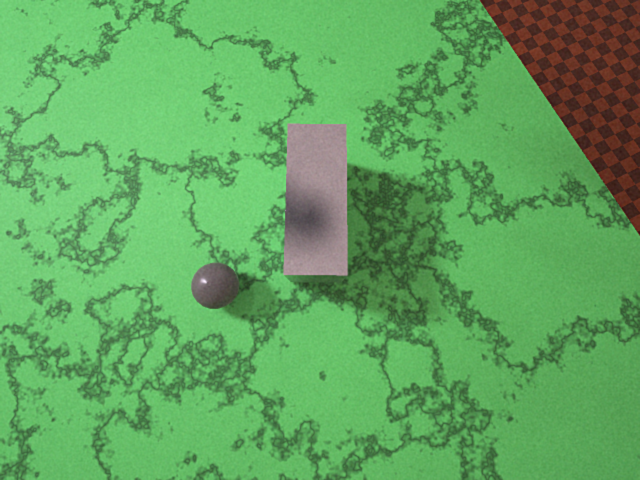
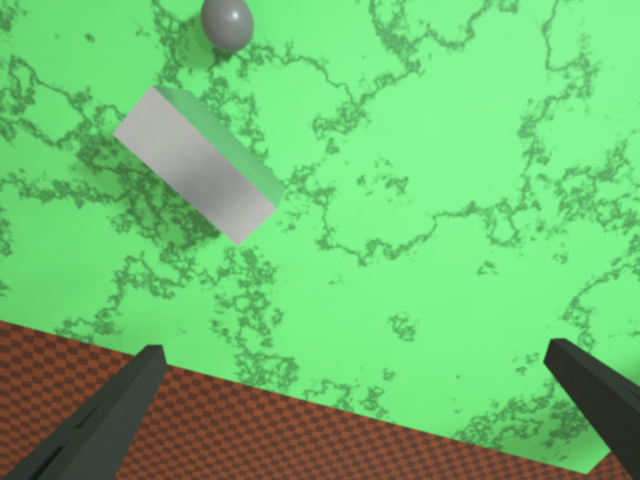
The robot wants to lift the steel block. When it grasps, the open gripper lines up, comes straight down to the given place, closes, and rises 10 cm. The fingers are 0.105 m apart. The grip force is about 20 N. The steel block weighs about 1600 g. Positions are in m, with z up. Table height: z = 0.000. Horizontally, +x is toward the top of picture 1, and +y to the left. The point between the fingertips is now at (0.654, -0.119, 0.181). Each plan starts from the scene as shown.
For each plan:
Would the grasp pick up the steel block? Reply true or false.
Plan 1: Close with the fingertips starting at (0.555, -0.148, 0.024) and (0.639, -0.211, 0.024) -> false
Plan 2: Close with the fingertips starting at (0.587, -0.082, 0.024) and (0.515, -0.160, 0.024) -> false
